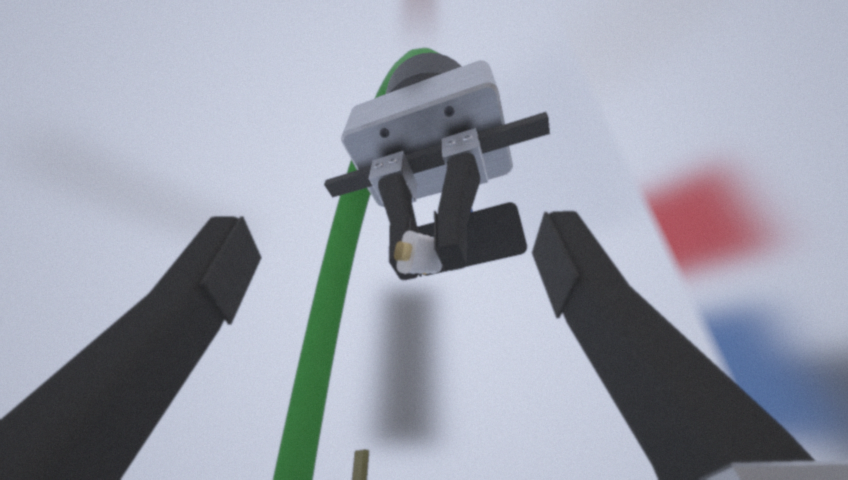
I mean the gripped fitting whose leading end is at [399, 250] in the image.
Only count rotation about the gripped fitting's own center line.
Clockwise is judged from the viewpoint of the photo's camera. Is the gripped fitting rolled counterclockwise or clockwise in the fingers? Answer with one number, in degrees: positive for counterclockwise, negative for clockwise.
-25
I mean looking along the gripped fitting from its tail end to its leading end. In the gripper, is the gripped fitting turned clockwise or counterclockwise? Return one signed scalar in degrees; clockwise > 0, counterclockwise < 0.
-25
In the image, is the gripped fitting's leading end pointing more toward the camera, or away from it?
toward
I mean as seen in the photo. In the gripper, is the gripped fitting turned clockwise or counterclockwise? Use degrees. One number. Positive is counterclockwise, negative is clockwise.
-25
